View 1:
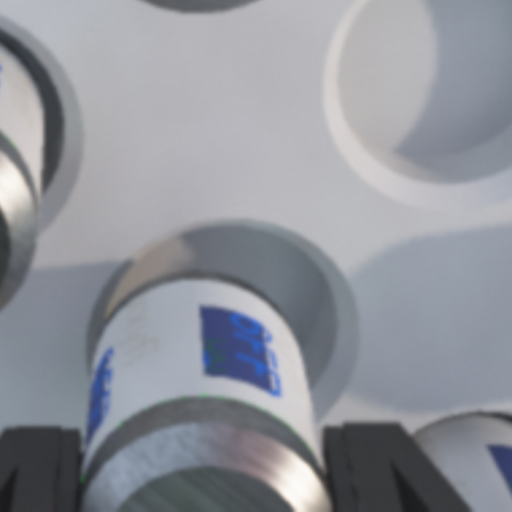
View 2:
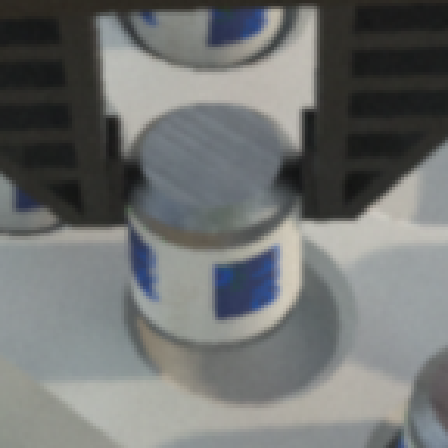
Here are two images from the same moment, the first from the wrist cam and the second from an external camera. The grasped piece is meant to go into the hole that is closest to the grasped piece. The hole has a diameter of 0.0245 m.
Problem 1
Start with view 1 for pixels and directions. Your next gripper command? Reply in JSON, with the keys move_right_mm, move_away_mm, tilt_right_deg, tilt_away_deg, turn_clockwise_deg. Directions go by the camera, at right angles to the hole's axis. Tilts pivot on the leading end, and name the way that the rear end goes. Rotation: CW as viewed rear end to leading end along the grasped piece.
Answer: {"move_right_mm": 2.9, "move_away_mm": 1.1, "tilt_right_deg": 4, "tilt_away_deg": 4, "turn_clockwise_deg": 0}
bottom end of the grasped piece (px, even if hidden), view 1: [196, 353]
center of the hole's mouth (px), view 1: [224, 343]
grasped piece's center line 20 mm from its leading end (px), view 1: [204, 507]
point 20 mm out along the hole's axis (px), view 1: [260, 504]
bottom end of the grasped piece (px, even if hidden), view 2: [216, 297]
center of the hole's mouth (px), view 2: [240, 311]
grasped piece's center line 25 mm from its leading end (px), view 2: [211, 157]
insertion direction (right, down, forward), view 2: [-0.02, 0.56, 0.83]
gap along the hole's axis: 1.9 mm
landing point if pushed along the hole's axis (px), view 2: [215, 306]
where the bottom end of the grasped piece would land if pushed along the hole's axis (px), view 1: [194, 340]

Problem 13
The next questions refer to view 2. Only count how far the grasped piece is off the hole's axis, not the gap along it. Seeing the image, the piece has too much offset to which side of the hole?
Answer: The left

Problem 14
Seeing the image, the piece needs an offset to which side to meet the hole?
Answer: The right
